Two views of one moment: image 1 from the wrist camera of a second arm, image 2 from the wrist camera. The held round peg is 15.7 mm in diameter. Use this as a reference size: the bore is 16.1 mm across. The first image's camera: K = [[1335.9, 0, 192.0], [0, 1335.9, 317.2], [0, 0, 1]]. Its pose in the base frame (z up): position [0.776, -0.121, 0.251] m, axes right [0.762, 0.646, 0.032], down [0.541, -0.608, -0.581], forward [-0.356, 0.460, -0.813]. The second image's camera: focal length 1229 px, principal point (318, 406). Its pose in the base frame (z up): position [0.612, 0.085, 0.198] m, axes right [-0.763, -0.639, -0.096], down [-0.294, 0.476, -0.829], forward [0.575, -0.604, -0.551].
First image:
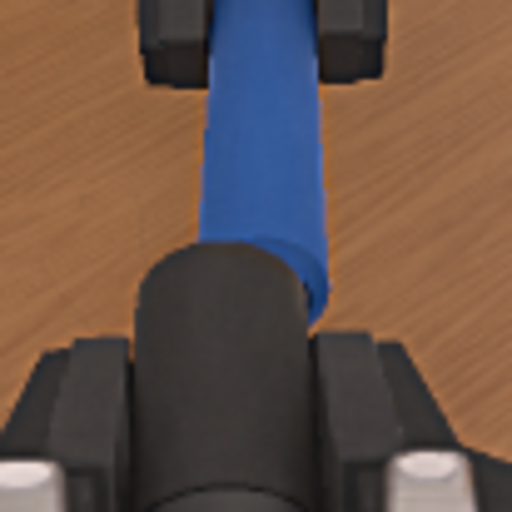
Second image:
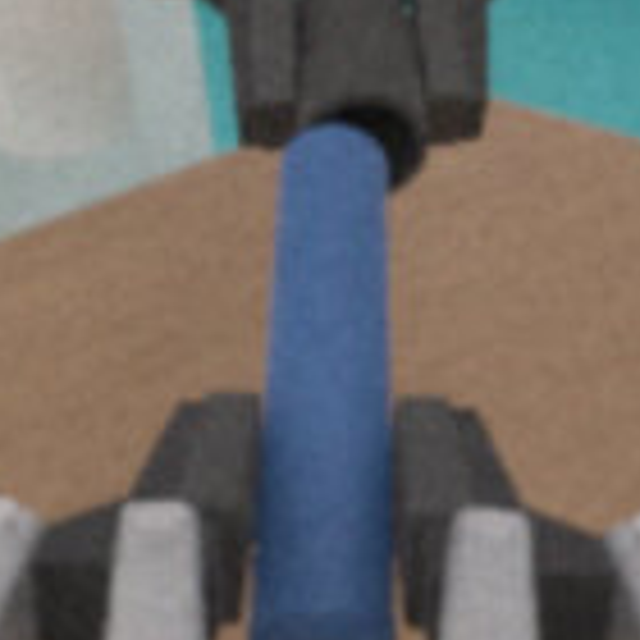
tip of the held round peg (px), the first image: (261, 302)
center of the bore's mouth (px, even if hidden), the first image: (220, 307)
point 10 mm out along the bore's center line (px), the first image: (219, 251)
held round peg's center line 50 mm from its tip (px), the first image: (263, 82)
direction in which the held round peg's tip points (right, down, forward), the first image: [-0.04, 0.64, -0.77]
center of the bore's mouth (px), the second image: (363, 149)
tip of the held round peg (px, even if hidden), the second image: (332, 162)
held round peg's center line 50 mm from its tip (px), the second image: (327, 414)
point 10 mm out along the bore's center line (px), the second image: (367, 189)
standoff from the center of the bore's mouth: 1.7 mm
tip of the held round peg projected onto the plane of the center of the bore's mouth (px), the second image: (332, 155)
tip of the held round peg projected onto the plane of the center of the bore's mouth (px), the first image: (262, 312)

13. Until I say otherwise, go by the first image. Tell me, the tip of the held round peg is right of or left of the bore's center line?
right

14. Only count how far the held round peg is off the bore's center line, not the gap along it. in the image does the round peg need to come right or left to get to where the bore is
left
